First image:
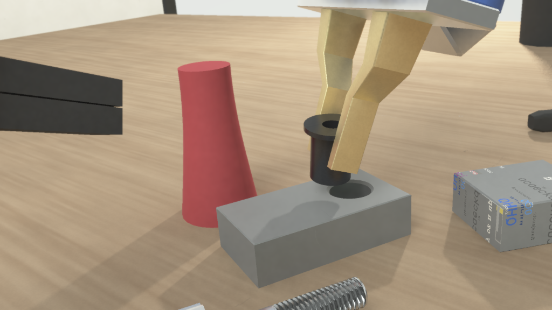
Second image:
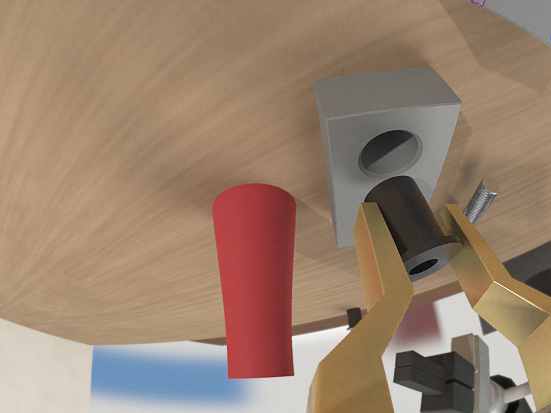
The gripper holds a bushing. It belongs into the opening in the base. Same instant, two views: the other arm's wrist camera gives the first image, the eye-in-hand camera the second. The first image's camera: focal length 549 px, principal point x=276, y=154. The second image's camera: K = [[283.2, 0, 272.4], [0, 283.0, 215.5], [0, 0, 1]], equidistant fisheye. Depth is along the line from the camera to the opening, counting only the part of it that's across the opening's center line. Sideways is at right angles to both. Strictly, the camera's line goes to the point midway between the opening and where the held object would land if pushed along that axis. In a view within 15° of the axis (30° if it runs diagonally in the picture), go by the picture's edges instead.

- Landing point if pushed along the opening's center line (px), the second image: x=383, y=175
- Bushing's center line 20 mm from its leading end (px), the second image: x=419, y=256
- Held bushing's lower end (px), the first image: x=330, y=175
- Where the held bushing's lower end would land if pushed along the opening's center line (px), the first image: x=330, y=192
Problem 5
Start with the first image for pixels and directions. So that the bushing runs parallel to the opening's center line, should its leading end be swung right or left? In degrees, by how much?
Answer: Right, 4 deg
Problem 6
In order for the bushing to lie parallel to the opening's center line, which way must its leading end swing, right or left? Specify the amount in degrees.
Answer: Right, 4 deg
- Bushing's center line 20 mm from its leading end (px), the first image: x=332, y=131
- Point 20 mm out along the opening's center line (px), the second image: x=415, y=216
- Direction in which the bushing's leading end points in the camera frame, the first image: [0.00, 0.90, 0.44]
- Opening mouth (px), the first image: x=349, y=188
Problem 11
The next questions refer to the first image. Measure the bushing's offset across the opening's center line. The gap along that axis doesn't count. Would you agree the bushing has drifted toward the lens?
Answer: Yes
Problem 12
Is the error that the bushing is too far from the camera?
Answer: No
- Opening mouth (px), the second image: x=391, y=156
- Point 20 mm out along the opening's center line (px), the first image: x=348, y=143
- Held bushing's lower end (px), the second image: x=390, y=195
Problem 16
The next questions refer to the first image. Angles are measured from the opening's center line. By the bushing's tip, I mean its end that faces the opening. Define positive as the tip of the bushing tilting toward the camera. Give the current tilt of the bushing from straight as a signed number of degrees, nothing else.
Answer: -5
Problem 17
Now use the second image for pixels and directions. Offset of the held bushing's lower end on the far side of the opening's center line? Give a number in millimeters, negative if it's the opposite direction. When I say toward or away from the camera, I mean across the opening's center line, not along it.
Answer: 7
